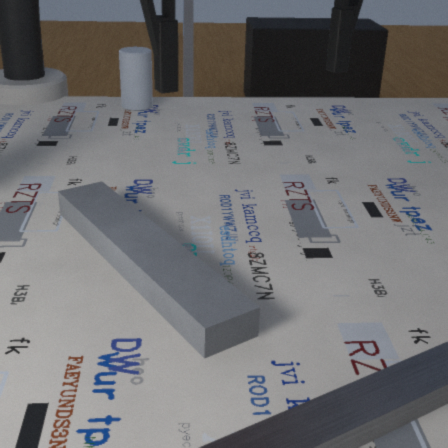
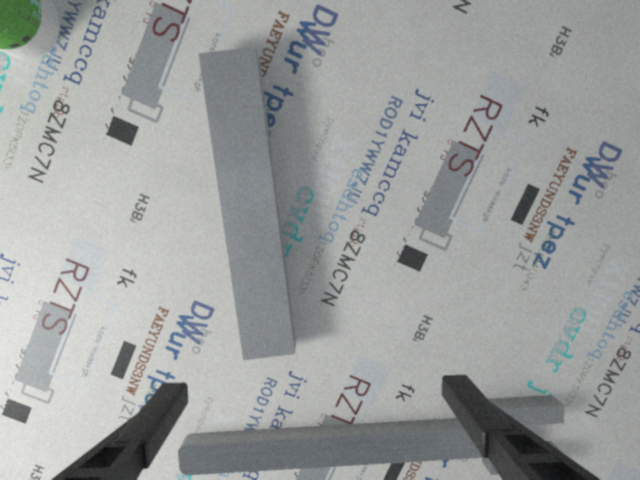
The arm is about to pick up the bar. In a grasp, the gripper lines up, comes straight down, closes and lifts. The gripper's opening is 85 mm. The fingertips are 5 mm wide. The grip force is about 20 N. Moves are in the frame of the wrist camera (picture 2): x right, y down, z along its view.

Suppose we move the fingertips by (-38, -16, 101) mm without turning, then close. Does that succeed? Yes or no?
No

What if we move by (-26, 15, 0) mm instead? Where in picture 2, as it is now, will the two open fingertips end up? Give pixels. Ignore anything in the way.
(110, 437) and (364, 429)

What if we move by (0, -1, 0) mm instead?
(188, 391) and (441, 383)

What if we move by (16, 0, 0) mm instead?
(237, 393) and (489, 386)
